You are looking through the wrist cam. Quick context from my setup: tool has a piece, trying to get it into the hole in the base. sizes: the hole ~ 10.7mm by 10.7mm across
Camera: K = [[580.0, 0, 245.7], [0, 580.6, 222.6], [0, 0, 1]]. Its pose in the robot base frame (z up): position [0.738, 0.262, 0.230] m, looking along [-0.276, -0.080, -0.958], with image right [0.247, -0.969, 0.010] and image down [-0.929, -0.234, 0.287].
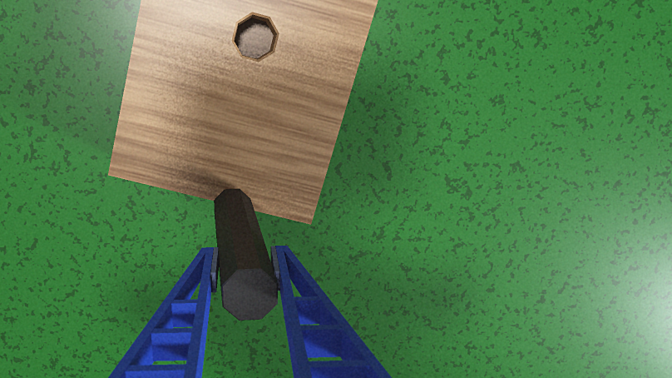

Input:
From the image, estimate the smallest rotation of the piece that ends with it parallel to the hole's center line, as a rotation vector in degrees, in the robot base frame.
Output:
[-4, 0, 0]
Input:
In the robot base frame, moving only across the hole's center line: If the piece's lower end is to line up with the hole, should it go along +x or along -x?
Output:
+x
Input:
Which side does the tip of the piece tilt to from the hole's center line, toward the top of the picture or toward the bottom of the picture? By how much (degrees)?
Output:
1 degree up
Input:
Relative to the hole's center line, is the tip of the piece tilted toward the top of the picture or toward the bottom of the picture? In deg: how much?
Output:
1 degree up
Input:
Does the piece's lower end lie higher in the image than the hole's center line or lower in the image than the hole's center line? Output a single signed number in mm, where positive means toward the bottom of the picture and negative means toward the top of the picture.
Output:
+45.9
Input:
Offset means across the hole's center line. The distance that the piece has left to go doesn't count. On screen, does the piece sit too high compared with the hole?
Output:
No
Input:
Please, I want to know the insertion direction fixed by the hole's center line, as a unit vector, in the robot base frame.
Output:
[0.00, 0.00, -1.00]
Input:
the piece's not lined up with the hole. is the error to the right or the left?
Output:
to the left
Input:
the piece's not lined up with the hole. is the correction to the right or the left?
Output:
to the right
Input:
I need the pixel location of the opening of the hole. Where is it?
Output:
(255, 37)
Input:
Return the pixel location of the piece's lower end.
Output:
(232, 206)
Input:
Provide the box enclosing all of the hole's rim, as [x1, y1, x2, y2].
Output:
[234, 14, 276, 59]
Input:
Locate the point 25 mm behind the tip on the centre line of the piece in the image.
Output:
(238, 234)
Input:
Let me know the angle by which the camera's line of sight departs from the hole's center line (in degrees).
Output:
2
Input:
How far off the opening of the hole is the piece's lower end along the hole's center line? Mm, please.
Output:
Can't tell exactly from nearly end-on: roughly 0 to 7 mm. A look from the side would settle it.
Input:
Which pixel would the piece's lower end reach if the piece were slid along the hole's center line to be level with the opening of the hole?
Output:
(232, 205)
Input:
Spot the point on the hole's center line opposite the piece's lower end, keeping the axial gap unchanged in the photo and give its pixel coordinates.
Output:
(255, 37)
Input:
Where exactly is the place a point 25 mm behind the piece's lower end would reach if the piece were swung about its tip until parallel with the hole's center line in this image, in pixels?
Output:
(231, 233)
